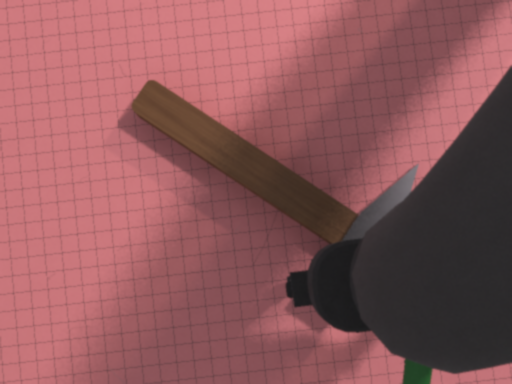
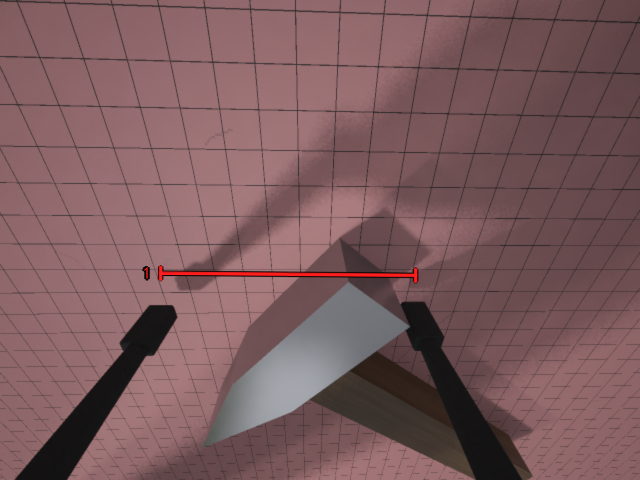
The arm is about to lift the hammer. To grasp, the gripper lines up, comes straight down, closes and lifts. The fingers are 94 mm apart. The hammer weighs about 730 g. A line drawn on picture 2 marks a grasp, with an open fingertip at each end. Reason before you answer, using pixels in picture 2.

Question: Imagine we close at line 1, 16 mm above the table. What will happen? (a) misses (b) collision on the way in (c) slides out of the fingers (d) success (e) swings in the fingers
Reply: Open fingertips: (160, 273) and (415, 275)
Way in: clear.
The fingers overlap it by 14 mm from their tips.
They meet a corner or a slope.
That's too steep for friction to hold.
Answer: c
